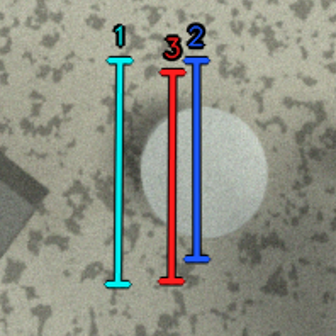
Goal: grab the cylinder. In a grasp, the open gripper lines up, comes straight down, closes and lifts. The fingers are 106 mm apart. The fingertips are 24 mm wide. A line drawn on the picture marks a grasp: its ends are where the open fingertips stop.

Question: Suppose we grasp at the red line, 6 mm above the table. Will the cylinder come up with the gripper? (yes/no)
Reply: yes
